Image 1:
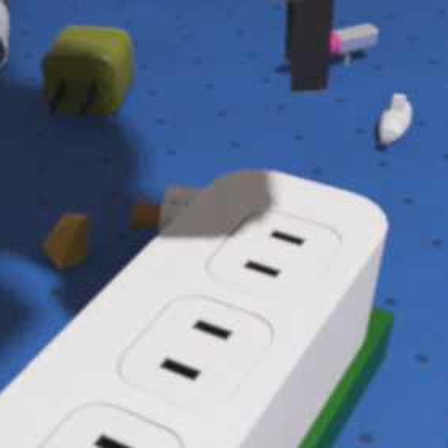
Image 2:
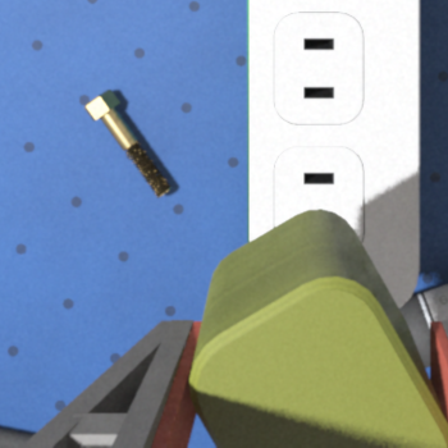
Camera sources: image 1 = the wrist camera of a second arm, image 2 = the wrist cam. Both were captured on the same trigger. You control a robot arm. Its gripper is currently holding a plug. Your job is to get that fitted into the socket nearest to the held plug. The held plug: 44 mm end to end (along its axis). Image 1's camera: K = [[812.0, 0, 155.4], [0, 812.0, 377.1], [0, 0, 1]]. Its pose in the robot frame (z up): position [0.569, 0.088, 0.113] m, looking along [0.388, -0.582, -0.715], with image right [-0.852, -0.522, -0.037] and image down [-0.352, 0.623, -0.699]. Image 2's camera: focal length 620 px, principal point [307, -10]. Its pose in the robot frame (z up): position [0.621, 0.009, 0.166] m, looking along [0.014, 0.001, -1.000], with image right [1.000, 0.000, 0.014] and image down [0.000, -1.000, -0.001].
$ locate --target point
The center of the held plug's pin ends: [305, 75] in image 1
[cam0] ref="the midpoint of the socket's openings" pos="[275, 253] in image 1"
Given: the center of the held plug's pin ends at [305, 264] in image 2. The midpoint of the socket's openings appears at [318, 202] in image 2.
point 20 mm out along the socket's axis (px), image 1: [281, 173]
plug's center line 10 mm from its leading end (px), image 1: [308, 18]
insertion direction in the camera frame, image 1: [0.04, 0.70, 0.71]
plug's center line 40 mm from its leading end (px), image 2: [321, 401]
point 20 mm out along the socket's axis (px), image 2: [321, 232]
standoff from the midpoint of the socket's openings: 42.5 mm
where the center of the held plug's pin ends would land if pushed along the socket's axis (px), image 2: [303, 192]
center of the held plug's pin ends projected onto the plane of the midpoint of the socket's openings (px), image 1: [286, 265]
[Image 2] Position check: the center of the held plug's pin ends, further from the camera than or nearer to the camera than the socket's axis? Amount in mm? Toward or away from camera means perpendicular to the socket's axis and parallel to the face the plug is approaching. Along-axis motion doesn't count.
nearer, 3.0 mm
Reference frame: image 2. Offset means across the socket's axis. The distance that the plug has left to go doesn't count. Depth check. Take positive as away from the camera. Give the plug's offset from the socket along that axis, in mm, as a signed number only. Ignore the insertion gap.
-3.0
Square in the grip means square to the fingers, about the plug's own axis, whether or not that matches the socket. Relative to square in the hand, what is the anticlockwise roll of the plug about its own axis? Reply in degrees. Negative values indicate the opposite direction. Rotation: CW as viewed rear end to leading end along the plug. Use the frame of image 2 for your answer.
29
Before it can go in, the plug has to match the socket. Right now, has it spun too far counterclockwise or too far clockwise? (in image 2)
counterclockwise
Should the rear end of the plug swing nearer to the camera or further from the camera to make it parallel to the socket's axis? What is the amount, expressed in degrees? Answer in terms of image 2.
0°
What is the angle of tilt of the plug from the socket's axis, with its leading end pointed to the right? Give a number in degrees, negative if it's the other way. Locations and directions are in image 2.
-2
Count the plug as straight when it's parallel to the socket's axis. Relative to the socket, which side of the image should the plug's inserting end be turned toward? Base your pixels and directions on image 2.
Right
